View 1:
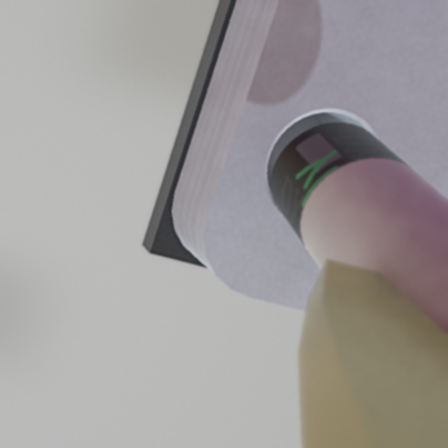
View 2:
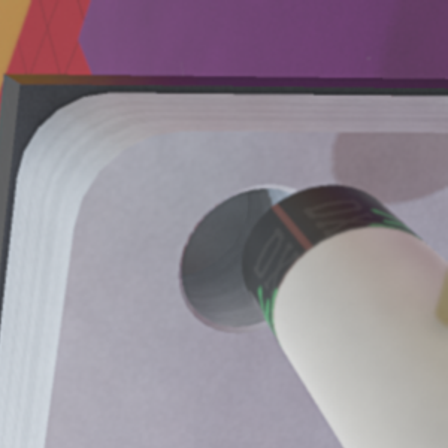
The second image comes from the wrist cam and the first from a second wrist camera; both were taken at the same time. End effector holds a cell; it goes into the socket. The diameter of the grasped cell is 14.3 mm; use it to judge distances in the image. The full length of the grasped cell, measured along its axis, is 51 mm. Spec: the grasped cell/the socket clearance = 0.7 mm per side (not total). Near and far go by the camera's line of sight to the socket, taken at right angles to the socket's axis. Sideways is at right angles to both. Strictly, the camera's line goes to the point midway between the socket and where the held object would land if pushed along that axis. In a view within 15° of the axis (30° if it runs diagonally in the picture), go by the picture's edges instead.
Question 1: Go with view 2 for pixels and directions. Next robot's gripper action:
Tilt the cell's tail end 9° up in the image and 11° away from the camera, pivoting on its tip. Shift the cell 4 mm down in the image and 2 mm away from the camera. Then guide it straight in.
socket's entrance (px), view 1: [323, 168]
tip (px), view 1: [326, 174]
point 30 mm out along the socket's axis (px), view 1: [439, 209]
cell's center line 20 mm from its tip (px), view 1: [391, 246]
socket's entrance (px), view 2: [254, 261]
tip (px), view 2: [318, 255]
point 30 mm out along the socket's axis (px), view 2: [431, 382]
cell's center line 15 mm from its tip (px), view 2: [371, 318]
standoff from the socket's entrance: 11 mm
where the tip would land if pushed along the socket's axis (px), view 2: [260, 220]
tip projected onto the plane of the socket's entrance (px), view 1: [292, 162]
